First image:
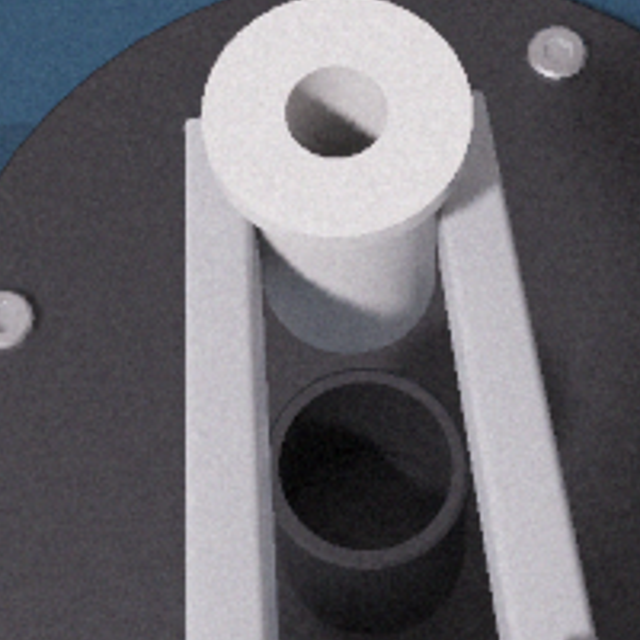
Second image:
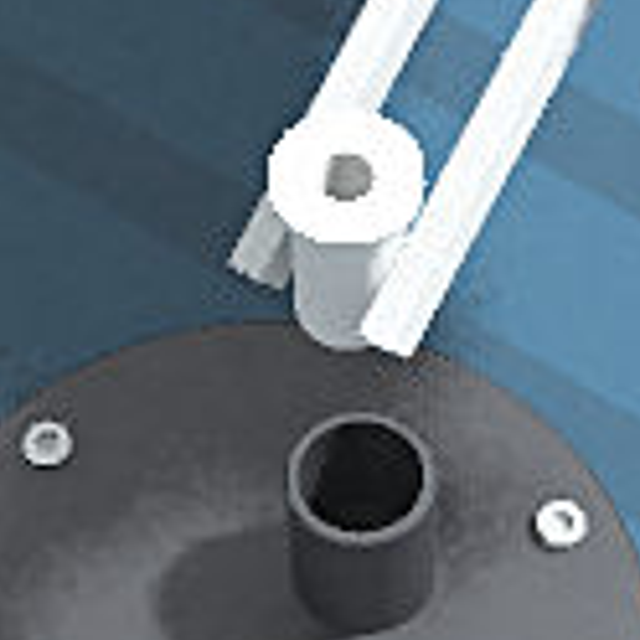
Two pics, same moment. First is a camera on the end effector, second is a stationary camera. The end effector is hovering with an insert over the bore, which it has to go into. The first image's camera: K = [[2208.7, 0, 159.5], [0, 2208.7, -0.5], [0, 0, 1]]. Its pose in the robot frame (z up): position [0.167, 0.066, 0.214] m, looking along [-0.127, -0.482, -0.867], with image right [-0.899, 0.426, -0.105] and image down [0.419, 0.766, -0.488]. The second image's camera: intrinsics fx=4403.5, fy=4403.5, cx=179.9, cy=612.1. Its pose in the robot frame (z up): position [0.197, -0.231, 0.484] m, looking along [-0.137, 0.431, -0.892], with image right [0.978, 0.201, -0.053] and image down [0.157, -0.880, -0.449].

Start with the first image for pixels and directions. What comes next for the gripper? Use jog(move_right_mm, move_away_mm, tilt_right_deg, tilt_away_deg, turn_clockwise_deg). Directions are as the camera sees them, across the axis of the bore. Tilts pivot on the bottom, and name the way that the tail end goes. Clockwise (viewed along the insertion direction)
jog(0.1, -0.9, 0, 0, 0)
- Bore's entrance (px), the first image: (365,464)
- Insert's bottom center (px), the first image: (349,271)
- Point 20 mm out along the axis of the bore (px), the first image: (359,387)
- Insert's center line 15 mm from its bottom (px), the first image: (341,183)
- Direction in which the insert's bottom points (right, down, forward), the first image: [0.10, 0.49, 0.87]
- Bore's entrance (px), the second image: (360,476)
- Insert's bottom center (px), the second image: (350,301)
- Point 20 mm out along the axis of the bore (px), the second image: (357,393)
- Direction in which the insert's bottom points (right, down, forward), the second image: [0.05, 0.45, 0.89]
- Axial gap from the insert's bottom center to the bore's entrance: 42 mm
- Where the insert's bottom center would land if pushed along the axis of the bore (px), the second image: (356,482)
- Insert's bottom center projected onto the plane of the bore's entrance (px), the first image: (363,454)

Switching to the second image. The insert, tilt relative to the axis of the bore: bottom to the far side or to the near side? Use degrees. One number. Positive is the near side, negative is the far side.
0

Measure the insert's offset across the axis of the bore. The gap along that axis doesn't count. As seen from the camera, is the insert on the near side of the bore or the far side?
near

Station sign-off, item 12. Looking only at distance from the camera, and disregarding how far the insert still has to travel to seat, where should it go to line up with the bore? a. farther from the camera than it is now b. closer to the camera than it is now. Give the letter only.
a
